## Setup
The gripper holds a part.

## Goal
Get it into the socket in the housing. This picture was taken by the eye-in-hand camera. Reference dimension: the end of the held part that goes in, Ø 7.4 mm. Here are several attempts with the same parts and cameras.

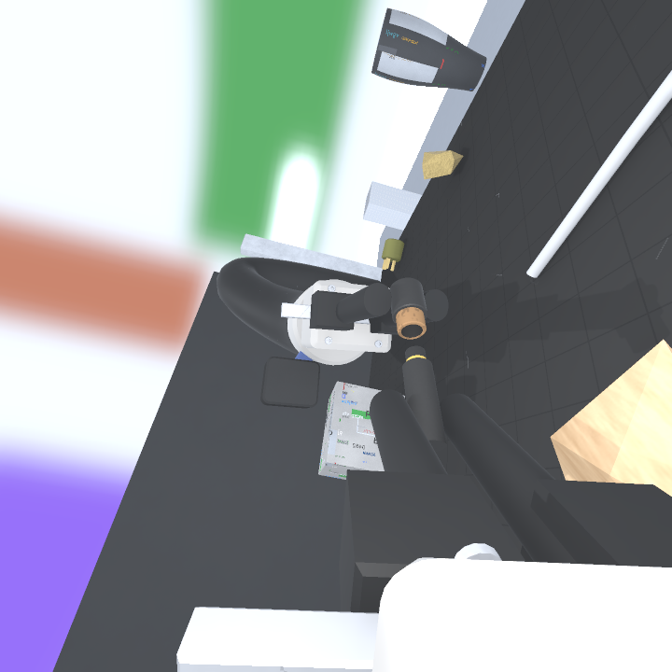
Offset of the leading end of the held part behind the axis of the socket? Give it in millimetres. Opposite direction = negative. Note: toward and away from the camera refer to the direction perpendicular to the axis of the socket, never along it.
0
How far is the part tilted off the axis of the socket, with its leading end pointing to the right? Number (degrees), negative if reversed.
0
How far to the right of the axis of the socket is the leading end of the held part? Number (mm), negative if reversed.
0
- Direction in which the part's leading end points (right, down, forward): [0.03, -0.78, 0.62]
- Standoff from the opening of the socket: 10 mm

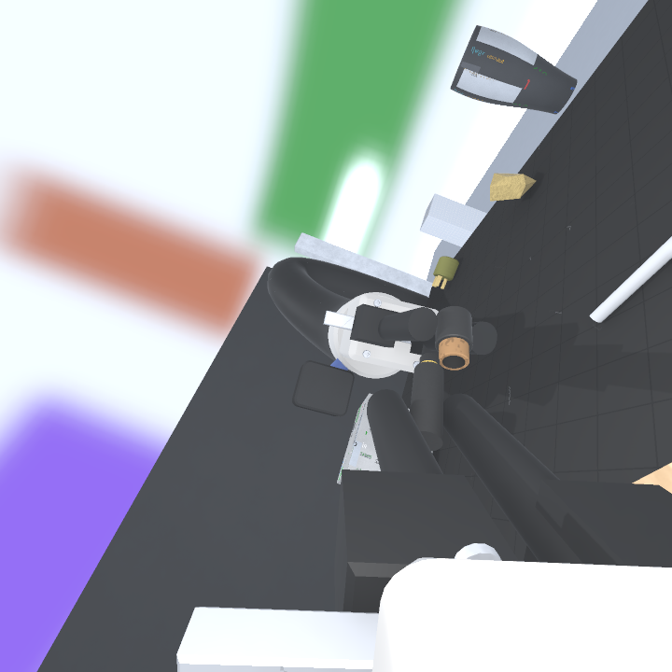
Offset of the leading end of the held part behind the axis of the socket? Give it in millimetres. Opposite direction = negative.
-2
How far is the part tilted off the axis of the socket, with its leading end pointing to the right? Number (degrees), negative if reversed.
0
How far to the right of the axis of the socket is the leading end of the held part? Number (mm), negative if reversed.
-9
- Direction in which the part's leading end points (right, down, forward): [0.25, -0.64, 0.73]
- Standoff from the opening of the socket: 1 mm
